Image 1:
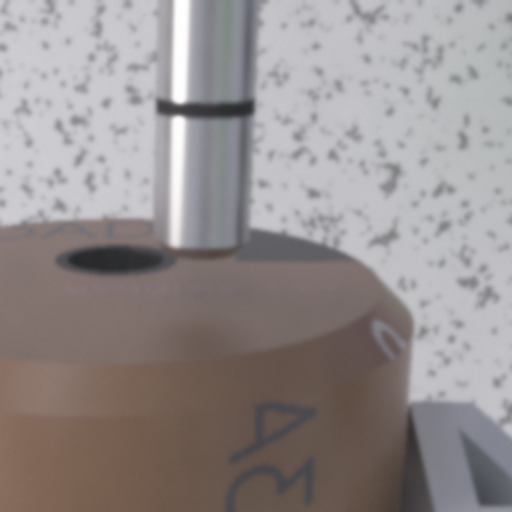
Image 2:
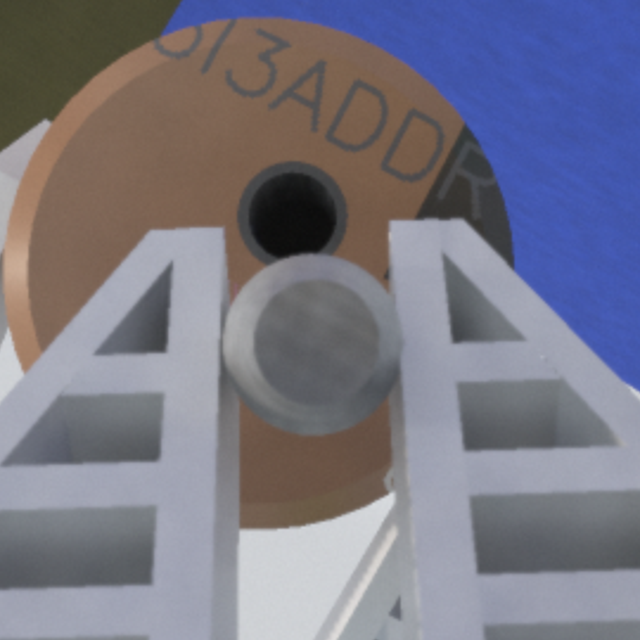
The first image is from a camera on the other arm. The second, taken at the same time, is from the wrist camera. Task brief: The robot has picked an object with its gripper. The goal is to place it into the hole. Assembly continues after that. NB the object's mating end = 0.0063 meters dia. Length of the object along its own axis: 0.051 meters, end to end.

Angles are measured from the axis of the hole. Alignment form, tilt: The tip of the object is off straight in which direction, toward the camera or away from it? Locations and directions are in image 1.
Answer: The tip is off straight by 2° toward the camera.
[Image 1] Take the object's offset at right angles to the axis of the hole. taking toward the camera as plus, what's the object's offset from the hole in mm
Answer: +9.1 mm
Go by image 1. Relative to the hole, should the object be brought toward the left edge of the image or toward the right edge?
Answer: It should be brought toward the left edge.
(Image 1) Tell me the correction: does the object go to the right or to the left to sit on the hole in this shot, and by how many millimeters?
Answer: To the left, 5.8 millimeters
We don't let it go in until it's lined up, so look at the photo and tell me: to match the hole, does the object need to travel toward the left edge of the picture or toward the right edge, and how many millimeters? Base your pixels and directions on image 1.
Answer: Toward the left edge, 5.8 mm
